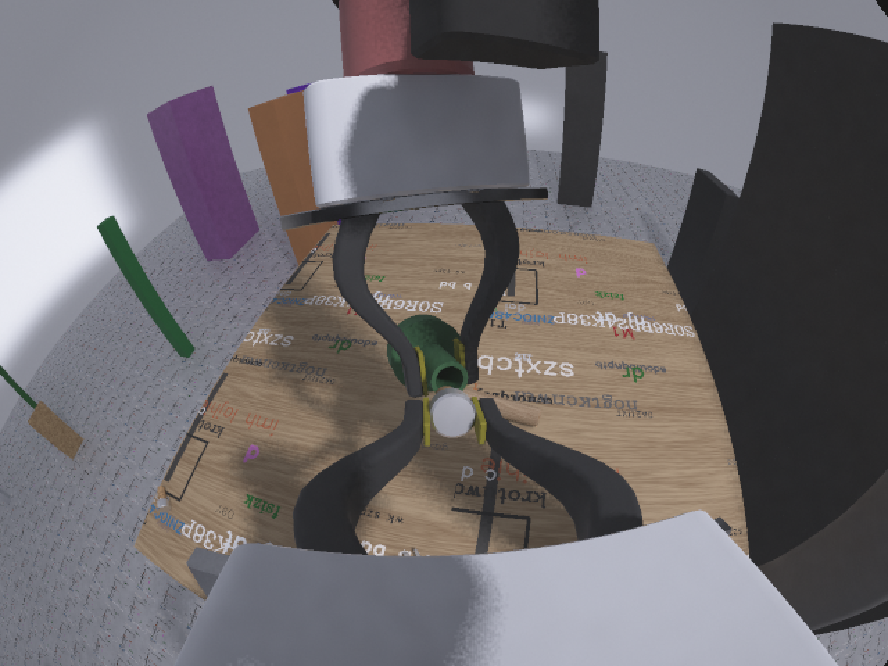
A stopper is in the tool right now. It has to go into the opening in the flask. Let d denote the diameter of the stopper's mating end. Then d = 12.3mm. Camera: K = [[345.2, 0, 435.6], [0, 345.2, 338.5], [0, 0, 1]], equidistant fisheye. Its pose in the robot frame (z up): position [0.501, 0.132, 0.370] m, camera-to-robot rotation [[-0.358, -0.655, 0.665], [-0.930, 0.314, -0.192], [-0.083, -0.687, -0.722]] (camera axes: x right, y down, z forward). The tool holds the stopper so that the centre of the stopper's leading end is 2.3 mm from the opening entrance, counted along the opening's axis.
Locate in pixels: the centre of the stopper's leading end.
(446, 397)

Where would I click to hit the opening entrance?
(449, 380)

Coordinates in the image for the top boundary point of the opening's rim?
(450, 366)

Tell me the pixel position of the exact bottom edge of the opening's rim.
(449, 393)

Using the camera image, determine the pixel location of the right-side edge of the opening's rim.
(463, 378)

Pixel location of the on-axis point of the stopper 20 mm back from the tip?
(450, 408)

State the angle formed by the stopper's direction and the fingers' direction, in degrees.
11 deg

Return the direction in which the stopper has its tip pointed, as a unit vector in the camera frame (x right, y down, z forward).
[-0.06, -0.04, 1.00]

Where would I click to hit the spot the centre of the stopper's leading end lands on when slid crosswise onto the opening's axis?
(451, 382)

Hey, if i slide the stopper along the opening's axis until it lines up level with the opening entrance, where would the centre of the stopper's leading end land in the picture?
(444, 395)

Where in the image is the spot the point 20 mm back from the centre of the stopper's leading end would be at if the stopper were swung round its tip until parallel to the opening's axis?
(460, 416)

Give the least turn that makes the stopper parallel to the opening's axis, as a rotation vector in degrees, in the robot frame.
[4, -14, 8]

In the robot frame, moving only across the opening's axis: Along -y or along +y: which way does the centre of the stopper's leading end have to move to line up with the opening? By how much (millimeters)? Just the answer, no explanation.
-y, 4.3 mm

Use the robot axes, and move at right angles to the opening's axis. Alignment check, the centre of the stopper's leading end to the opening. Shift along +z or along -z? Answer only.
+z

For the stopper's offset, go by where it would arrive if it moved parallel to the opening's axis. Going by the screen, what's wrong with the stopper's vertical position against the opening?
It's low

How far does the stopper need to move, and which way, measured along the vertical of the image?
7.5 mm toward the top

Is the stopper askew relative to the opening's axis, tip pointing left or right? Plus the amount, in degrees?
right, 12 deg

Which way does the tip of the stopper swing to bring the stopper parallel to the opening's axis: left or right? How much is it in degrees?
left, 12 deg

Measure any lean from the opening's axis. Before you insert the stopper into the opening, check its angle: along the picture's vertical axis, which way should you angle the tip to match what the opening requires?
Up

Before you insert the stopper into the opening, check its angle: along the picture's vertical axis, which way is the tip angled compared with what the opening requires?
Down

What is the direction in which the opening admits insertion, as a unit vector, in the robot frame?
[0.87, 0.00, -0.49]
